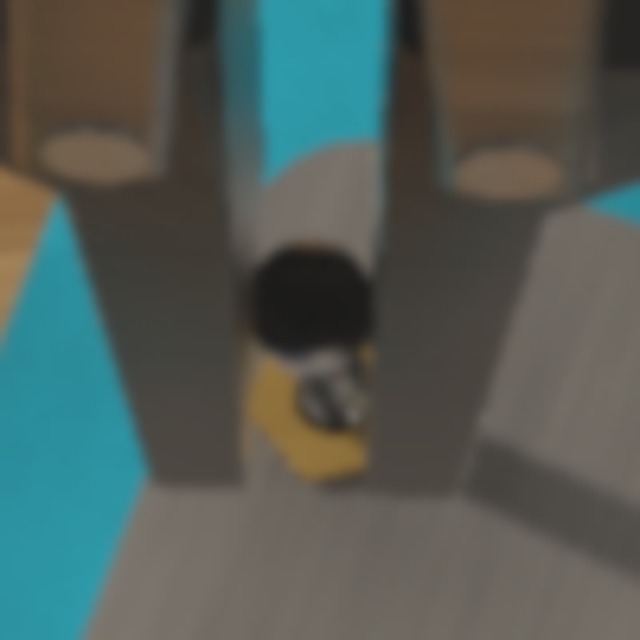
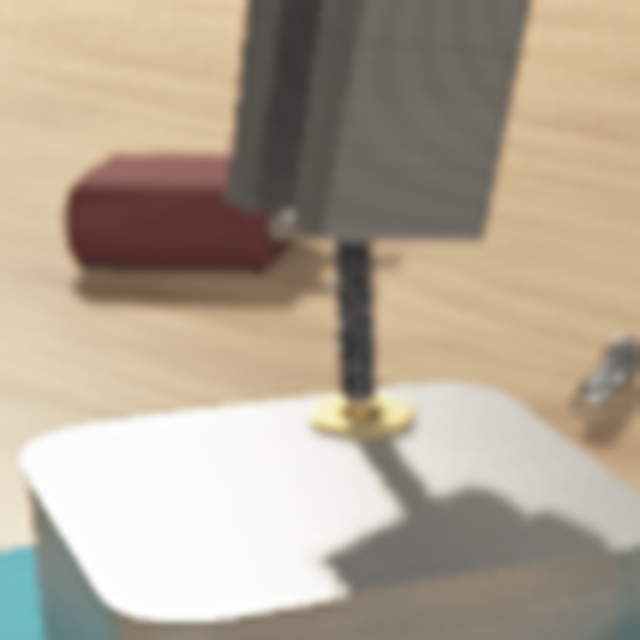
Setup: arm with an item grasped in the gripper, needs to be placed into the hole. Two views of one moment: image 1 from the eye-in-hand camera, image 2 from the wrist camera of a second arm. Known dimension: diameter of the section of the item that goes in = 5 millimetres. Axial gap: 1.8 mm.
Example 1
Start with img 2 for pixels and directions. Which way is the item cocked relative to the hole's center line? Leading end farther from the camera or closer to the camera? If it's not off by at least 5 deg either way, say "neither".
neither
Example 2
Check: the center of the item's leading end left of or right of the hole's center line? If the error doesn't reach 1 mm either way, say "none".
none
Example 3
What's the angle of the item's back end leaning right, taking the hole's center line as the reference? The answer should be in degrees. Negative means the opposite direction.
0
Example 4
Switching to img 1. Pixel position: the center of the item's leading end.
[336, 393]
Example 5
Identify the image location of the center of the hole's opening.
[335, 392]
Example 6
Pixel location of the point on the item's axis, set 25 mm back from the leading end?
[312, 311]
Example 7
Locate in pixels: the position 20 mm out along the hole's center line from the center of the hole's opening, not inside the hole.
[315, 329]
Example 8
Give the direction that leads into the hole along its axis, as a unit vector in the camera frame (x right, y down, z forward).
[0.06, 0.20, 0.98]
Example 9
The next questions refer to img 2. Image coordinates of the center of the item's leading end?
[358, 397]
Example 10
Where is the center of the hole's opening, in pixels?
[361, 411]
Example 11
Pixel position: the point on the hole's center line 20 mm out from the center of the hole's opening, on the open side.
[355, 243]
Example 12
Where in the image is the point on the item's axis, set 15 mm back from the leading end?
[354, 271]
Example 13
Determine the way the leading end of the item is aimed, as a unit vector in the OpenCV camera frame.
[0.02, 0.91, 0.42]
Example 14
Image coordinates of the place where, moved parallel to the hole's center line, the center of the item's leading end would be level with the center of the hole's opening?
[358, 412]
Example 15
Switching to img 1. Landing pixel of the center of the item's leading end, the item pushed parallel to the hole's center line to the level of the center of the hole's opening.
[337, 398]
